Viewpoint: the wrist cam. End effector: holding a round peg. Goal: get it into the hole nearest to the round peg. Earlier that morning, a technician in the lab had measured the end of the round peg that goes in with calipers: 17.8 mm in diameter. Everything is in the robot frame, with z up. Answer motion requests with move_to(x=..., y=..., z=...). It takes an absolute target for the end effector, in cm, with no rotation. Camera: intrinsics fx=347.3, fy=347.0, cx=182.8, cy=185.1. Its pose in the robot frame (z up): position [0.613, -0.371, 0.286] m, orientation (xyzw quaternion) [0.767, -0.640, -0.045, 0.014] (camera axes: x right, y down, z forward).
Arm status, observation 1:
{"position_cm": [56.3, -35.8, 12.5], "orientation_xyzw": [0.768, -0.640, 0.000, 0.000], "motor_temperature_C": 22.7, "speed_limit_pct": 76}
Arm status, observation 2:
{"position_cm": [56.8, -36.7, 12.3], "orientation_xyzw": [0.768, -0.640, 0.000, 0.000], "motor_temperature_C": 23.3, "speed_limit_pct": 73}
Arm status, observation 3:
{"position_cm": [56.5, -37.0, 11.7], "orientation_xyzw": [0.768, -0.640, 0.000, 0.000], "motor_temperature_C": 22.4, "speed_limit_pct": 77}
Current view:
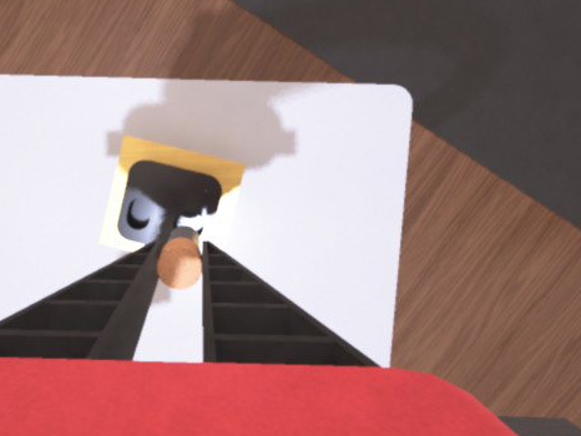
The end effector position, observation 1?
[56.3, -35.8, 12.5]
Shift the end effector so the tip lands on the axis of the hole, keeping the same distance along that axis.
move_to(x=56.6, y=-37.1, z=11.7)
